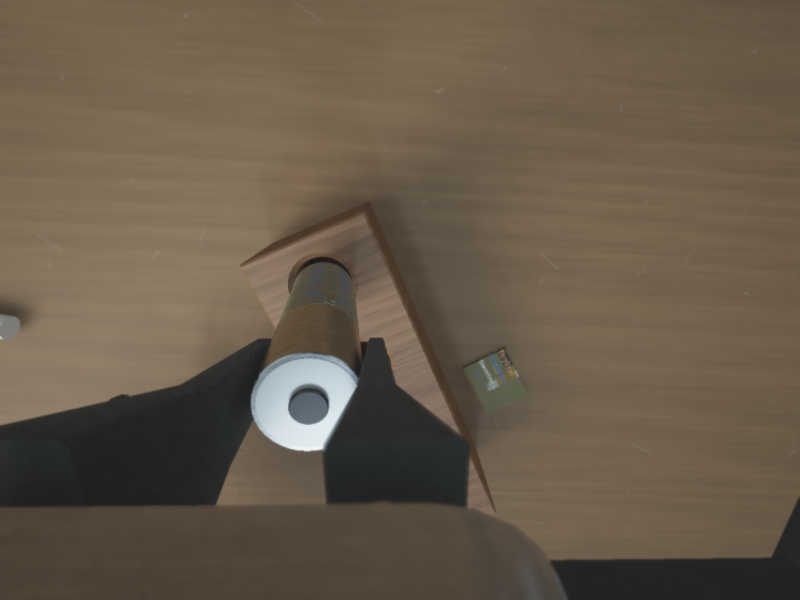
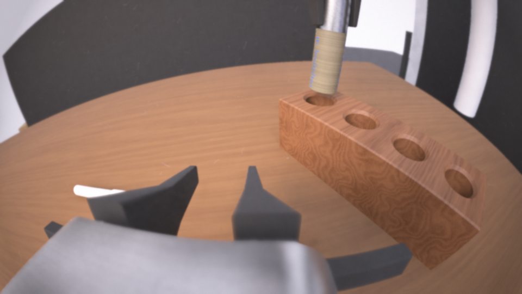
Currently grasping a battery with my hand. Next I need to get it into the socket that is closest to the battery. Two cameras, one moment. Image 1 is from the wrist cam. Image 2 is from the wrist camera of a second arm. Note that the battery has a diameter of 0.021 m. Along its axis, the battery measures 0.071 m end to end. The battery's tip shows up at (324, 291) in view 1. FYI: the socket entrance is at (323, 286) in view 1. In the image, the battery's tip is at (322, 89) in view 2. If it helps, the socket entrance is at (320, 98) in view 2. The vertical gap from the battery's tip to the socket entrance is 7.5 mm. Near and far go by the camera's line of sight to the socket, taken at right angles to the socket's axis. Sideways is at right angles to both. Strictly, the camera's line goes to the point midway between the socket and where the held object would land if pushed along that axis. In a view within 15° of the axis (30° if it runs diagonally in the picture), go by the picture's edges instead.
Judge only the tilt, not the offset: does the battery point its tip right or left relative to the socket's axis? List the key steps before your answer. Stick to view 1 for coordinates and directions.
Tip at (324, 291)
50 mm back along its center line: (315, 355)
If it were straight, that would be at (292, 356)
The difference has a component of 20.7 px right
At about 4.39 px/mm, that's 20.7 / 4.39 = 4.7 mm
Its back end leans asin(4.7 / 50) = 5° that way, so its tip points left
So: left

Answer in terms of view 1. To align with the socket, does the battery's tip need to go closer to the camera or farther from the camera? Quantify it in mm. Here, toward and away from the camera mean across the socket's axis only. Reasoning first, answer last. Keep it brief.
View 1: tip at (324, 291), socket at (323, 286)
View 2: tip at (322, 89), socket at (320, 98)
Let g be the gap along the axis, d the offset away from view 1's camera, and s the offset to the right in view 1
s ≈ 1.2 mm
In view 1 it looks 1.3 mm out along the axis: 0.32 g + 0.95 d - 0.01 s = 1.3
In view 2 it looks 7.3 mm out along the axis: 0.92 g - 0.39 d - 0.01 s = 7.3
Solving: g = 7.5 mm, d = -1.1 mm
So: farther, 1.1 mm
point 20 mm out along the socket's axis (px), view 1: (313, 304)
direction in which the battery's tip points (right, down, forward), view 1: [-0.14, -0.32, 0.94]
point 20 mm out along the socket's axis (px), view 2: (322, 73)
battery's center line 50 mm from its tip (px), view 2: (333, 21)
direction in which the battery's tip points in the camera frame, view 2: [-0.05, 0.80, 0.60]
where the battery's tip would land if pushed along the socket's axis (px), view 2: (321, 98)
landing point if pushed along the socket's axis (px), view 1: (327, 285)
